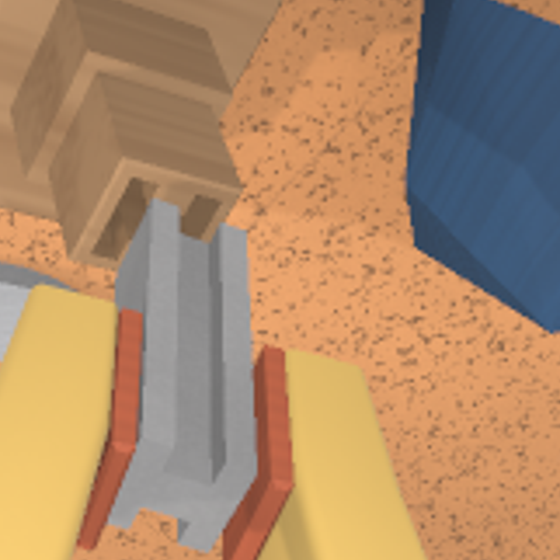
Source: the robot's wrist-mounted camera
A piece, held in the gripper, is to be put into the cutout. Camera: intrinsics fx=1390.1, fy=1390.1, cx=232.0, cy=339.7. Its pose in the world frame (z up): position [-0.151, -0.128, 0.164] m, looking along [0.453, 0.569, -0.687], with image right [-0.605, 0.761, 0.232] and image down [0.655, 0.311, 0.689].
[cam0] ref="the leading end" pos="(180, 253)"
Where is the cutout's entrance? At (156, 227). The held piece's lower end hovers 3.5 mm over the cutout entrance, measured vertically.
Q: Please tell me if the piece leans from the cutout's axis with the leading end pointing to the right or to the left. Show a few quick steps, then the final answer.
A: Leading end at (180, 253)
30 mm back along its center line: (177, 445)
If it were straight, that would be at (248, 466)
The difference has a component of 61.5 px to the left
At about 11.13 px/mm, that's 61.5 / 11.13 = 5.5 mm
Its rear end leans asin(5.5 / 30) = 11° that way, so its leading end points to the right
Answer: Right

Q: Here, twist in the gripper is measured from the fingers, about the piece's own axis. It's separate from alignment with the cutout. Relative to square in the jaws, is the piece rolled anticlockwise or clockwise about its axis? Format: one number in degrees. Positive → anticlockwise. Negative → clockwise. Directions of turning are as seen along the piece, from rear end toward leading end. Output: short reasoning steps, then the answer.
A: Across its leading end, its midline runs from (133, 236) to (226, 269)
Square in the fingers, that would run from (132, 240) to (227, 265)
So it's rolled about 5° clockwise
Answer: -5

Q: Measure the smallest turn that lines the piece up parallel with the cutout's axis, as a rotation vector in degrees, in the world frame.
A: [-14, -2, 0]

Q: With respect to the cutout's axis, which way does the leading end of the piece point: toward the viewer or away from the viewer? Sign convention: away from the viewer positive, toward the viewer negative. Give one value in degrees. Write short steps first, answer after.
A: Leading end at (180, 253)
30 mm back along its center line: (177, 445)
If it were straight, that would be at (248, 466)
The difference has a component of 33.5 px toward the viewer
At about 7.03 px/mm, that's 33.5 / 7.03 = 4.8 mm
Its rear end leans asin(4.8 / 30) = 9° that way, so its leading end points away from the viewer
Answer: +9

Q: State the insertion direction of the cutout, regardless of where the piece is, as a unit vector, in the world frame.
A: [0.00, 0.00, -1.00]

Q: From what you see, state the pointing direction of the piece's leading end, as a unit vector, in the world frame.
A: [-0.04, 0.24, -0.97]

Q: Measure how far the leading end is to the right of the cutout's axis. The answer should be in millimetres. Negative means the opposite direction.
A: +1.7

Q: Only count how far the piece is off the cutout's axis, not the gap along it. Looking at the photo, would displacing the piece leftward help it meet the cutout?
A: Yes

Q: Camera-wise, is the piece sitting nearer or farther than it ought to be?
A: farther

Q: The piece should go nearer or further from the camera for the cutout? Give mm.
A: Nearer, 1.3 mm.

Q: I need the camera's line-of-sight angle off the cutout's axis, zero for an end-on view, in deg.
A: 41

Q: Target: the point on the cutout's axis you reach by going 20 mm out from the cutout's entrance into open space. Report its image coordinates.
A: (196, 358)

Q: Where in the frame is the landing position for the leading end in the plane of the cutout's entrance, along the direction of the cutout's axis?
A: (173, 232)
